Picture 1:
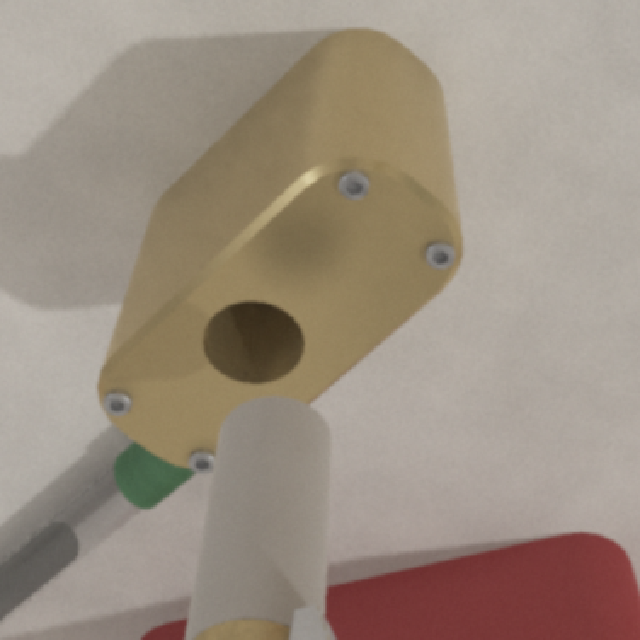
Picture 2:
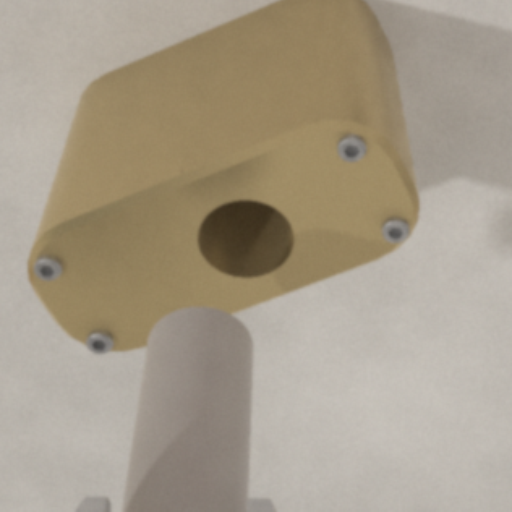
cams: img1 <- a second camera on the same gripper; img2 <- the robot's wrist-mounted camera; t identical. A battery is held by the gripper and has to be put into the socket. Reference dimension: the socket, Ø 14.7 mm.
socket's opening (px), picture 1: (253, 343)
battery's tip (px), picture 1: (275, 438)
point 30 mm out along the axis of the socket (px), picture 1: (229, 510)
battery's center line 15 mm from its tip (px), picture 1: (265, 536)
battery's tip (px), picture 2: (200, 346)
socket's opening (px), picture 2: (245, 239)
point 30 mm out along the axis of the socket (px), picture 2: (237, 399)
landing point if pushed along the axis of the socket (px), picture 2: (210, 241)
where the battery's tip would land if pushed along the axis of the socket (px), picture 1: (287, 330)
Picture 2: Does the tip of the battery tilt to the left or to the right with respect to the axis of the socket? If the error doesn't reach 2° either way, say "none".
none
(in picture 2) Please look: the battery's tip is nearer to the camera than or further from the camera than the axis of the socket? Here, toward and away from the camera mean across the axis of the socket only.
further
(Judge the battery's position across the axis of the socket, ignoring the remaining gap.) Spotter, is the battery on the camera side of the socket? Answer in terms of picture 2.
No
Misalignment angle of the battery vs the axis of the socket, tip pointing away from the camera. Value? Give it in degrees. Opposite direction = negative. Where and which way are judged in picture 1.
0
